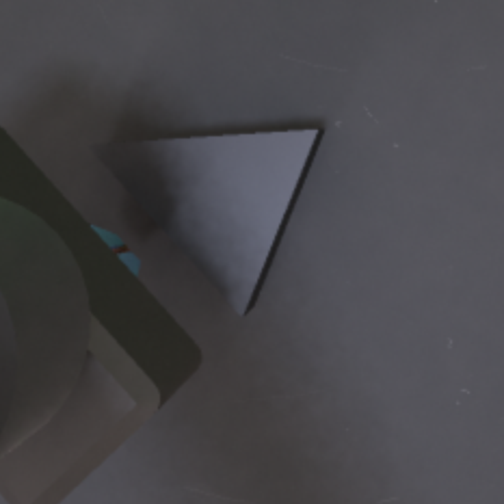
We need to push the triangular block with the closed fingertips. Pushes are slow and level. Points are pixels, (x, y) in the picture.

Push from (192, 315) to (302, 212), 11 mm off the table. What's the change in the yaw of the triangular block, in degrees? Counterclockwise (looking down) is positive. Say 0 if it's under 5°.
54
